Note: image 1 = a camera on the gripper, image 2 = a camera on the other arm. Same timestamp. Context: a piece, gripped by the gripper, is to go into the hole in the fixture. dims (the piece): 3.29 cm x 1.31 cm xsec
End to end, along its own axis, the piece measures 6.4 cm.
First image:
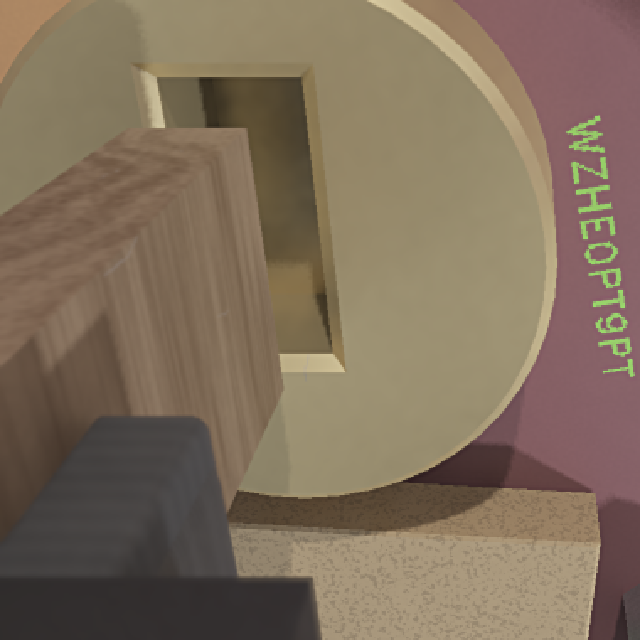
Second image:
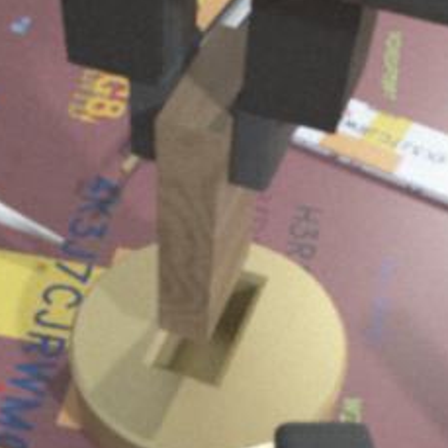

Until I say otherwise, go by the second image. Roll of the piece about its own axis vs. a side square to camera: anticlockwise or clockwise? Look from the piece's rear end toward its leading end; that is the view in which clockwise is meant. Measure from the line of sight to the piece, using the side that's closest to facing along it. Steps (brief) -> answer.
Across its leading end, its midline runs from [181, 283] to [228, 298]
Square to the camera, that would run from [180, 289] to [230, 292]
So it's rolled about 18° clockwise
Final answer: Clockwise
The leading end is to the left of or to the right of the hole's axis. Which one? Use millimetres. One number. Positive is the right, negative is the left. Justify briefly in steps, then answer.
Leading end at [205, 290], hole at [207, 319]
Gap along the axis ≈ 11.7 mm
Pushed straight in, it lands at [203, 318]
Its miss has a component of 4.6 px to the left
Scale that way ≈ 3.64 px/mm
Offset = 4.6 / 3.64 = 1.3 mm
Final answer: -1.3
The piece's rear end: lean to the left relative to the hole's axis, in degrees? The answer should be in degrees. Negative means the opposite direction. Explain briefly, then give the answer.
Leading end at [205, 290]
50 mm back along its center line: [215, 134]
If it were straight, that would be at [215, 134]
The difference has a component of 0.0 px to the right
At about 4.79 px/mm, that's 0.0 / 4.79 = 0.0 mm
Its rear end leans asin(0.0 / 50) = 0° that way
Final answer: 0
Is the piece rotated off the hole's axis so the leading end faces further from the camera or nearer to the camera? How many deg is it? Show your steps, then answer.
Leading end at [205, 290]
50 mm back along its center line: [215, 134]
If it were straight, that would be at [215, 134]
The difference has a component of 0.0 px further from the camera
At about 3.19 px/mm, that's 0.0 / 3.19 = 0.0 mm
Its rear end leans asin(0.0 / 50) = 0° that way
Final answer: 0 degrees
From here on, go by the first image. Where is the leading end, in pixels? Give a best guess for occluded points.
[212, 267]
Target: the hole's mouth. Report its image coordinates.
[247, 230]
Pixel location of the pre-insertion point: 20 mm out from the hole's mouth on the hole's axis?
[200, 291]
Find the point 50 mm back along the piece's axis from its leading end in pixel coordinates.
[17, 520]
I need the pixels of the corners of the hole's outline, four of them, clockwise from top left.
[150, 80], [298, 80], [330, 359], [202, 359]
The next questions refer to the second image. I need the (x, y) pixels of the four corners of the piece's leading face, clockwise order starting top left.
[204, 240], [249, 254], [206, 345], [158, 329]
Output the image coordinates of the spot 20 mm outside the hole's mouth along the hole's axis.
[211, 269]
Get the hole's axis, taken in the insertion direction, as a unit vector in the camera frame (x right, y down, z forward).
[-0.03, 0.53, 0.85]
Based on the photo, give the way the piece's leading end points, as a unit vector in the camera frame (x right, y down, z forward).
[-0.03, 0.53, 0.85]
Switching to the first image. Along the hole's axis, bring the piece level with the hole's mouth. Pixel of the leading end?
[238, 233]
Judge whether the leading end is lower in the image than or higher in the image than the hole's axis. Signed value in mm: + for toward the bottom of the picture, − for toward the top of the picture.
0.4
